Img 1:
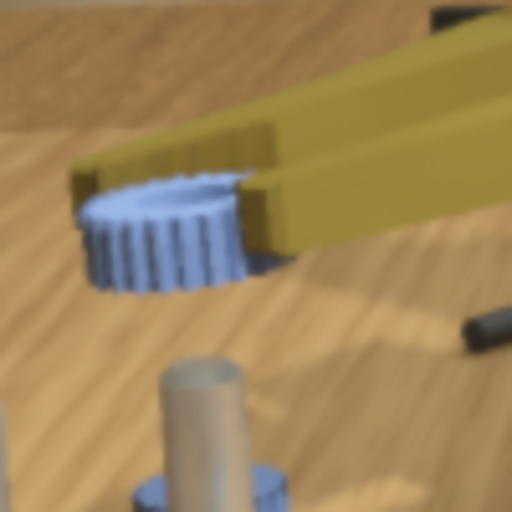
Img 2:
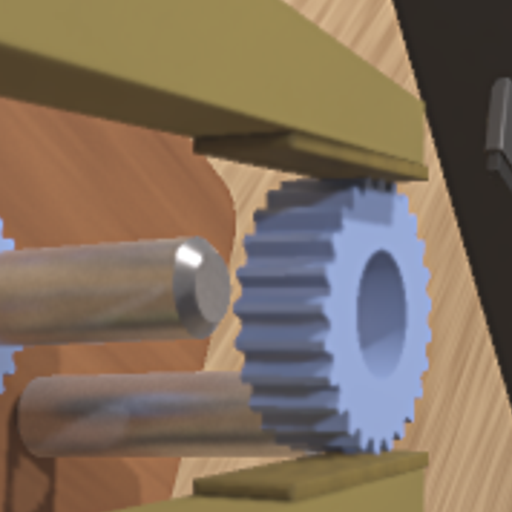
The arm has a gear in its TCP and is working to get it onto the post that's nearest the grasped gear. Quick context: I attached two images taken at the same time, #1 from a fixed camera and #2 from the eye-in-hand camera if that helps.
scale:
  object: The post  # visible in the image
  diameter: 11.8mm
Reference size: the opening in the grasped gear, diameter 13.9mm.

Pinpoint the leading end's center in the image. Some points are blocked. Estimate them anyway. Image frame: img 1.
(194, 267)
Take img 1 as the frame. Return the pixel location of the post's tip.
(200, 363)
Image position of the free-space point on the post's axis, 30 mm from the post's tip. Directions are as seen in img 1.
(184, 149)
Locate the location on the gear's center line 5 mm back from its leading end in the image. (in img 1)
(190, 231)
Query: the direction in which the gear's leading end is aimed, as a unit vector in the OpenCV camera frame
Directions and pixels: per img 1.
[0.09, 0.99, 0.06]
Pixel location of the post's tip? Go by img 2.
(213, 286)
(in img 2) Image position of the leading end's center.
(298, 314)
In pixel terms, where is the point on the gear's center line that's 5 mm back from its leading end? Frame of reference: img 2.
(340, 314)
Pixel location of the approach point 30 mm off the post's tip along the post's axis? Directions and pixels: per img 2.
(459, 272)
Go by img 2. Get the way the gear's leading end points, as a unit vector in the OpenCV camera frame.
[-0.91, 0.00, 0.41]
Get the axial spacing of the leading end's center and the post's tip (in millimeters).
12.3
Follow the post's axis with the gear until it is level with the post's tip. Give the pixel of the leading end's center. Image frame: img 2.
(200, 319)
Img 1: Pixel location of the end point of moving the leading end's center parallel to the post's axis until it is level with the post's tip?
(200, 353)
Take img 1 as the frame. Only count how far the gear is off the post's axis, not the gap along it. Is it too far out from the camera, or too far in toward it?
Too far out from the camera, 4.8 mm.
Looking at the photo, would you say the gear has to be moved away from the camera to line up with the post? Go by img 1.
No
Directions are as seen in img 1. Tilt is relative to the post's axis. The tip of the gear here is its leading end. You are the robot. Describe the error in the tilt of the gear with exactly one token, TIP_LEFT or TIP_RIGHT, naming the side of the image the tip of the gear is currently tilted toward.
TIP_RIGHT
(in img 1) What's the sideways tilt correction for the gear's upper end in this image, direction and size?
Right, 1.8°
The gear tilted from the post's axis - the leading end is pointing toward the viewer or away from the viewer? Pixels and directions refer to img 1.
toward
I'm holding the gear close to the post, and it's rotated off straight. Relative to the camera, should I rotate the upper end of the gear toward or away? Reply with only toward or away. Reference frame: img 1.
toward
